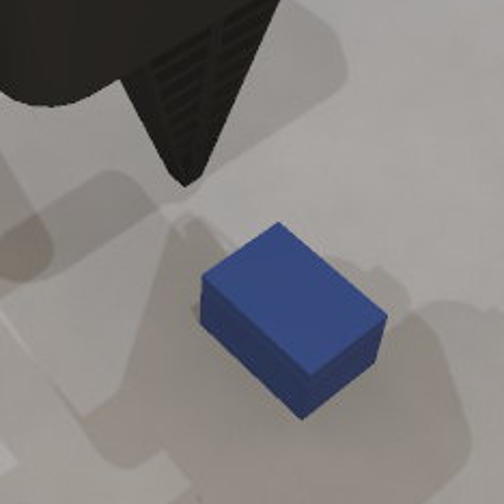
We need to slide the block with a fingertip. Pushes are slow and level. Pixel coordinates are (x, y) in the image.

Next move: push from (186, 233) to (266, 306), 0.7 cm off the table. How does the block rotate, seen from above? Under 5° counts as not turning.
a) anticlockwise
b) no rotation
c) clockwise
b
